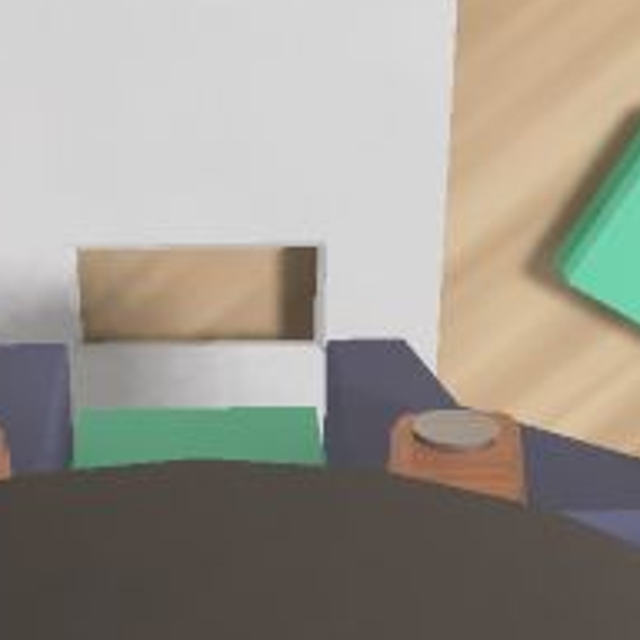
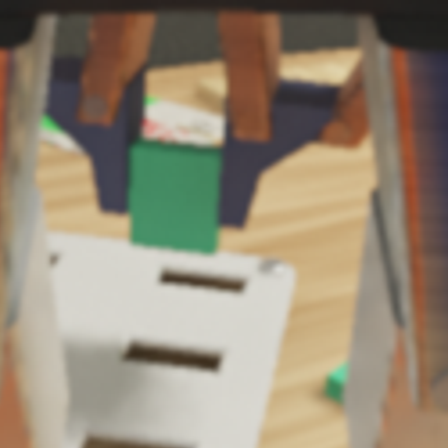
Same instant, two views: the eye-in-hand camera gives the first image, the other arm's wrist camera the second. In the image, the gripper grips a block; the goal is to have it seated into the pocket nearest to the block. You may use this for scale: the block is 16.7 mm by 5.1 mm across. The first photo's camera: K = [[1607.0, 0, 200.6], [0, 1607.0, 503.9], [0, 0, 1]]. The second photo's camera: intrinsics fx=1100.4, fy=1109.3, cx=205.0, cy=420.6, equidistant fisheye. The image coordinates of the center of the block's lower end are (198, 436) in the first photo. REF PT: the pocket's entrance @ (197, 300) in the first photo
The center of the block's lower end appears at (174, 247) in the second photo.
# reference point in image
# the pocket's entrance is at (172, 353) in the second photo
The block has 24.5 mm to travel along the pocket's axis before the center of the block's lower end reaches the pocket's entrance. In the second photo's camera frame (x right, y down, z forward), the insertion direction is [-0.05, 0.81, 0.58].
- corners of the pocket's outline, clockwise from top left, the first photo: (75, 253), (318, 249), (316, 347), (80, 350)
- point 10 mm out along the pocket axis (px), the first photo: (198, 343)
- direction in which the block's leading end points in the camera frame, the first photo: [-0.01, -0.45, 0.89]
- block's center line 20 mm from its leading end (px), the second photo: (178, 149)
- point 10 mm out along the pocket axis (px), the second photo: (174, 310)
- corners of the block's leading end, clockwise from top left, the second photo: (137, 239), (215, 248), (212, 257), (133, 247)
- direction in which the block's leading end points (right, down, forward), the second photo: [-0.05, 0.81, 0.58]
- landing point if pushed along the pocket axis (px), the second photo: (170, 357)
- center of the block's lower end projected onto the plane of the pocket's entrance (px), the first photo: (196, 318)
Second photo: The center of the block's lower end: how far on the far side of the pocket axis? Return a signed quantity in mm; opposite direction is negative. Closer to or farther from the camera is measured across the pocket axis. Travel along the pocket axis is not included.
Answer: -1.5
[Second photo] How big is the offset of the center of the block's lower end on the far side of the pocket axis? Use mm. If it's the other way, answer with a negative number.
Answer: -1.5
